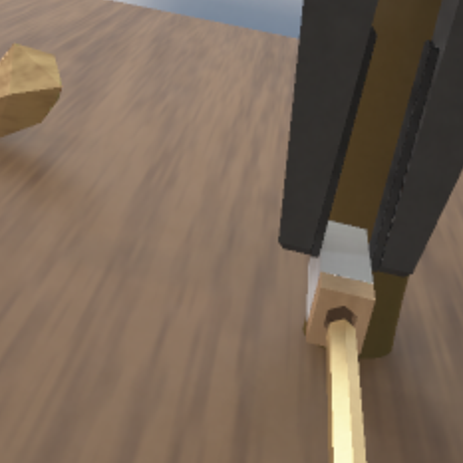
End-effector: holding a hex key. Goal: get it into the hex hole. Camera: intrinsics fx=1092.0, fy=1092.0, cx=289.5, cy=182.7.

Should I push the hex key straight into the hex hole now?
Yes. It's lined up and straight, so push it straight in.
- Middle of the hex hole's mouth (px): [340, 321]
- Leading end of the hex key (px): [340, 331]
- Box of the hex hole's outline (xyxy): [323, 306, 356, 336]
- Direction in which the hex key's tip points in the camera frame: [0.02, -0.28, 0.96]
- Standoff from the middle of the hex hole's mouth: 0.0028 m
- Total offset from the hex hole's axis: 0.0000 m
